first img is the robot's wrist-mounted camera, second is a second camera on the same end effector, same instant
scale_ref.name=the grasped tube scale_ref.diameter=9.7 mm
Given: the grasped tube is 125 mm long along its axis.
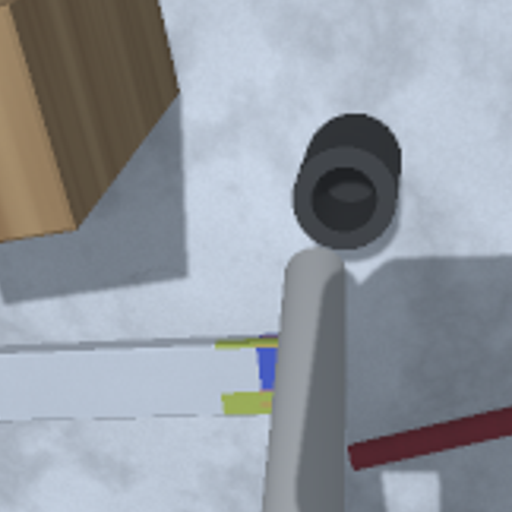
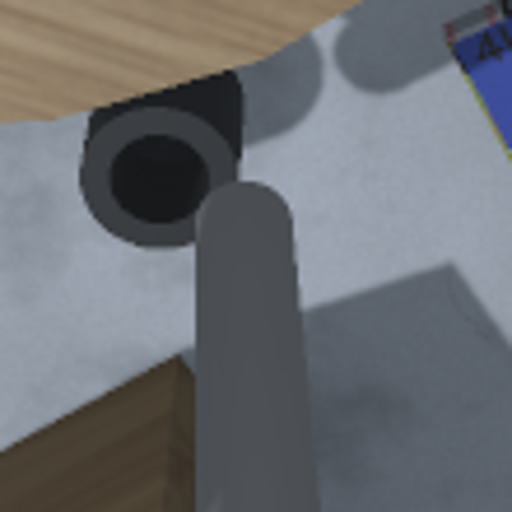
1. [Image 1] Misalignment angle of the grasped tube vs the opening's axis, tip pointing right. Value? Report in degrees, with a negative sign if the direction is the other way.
-6
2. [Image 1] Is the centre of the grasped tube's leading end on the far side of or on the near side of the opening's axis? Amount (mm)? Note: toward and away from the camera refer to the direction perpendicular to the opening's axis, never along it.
far side, 9.0 mm
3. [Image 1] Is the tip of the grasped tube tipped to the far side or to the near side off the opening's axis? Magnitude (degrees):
near side, 4°
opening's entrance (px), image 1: (344, 200)
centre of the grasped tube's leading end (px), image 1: (315, 276)
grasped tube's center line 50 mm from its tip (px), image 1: (304, 474)
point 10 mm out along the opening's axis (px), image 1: (338, 223)
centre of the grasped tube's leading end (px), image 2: (244, 226)
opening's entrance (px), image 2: (159, 179)
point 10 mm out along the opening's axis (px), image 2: (153, 225)
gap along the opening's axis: 10.2 mm
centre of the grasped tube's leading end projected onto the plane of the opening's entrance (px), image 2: (247, 179)
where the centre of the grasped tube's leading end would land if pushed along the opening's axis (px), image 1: (322, 250)
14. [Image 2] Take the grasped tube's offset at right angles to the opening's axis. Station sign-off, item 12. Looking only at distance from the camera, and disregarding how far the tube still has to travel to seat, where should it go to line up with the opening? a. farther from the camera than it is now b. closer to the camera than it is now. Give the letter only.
a
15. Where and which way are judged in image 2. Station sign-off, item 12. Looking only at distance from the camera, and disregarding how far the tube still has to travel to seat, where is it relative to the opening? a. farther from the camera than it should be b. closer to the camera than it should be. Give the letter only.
b
